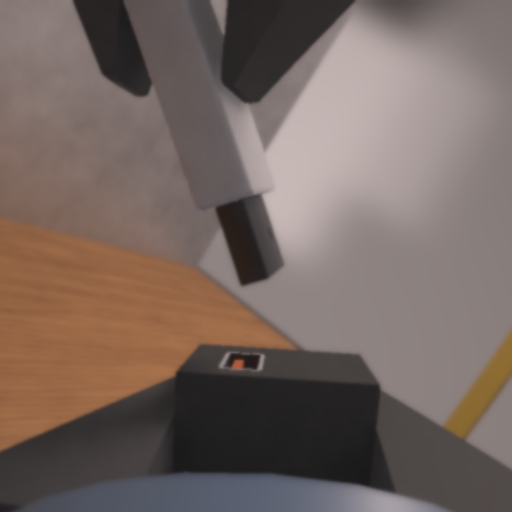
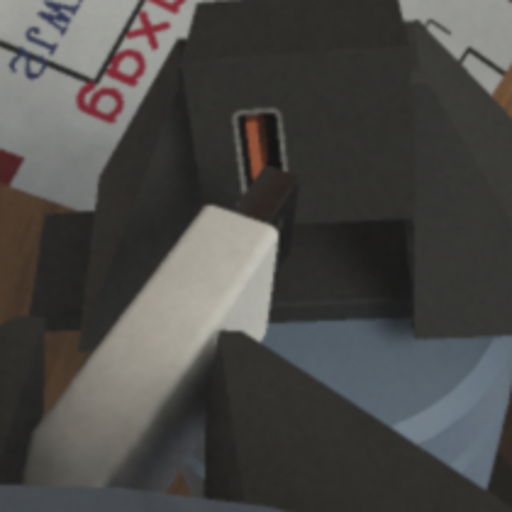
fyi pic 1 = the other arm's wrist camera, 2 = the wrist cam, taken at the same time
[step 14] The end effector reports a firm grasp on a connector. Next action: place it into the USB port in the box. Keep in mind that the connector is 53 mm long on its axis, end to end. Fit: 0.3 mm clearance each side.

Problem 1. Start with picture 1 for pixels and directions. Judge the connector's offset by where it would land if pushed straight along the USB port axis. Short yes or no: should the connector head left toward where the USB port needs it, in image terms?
Yes
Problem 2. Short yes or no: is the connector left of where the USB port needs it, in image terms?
No
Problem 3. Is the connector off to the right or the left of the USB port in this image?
The right
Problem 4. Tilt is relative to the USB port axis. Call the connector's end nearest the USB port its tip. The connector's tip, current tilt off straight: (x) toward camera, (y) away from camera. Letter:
y
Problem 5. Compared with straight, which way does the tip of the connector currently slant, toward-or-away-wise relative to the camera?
Away from the camera
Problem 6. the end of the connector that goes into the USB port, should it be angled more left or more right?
left
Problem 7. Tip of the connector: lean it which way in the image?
Left
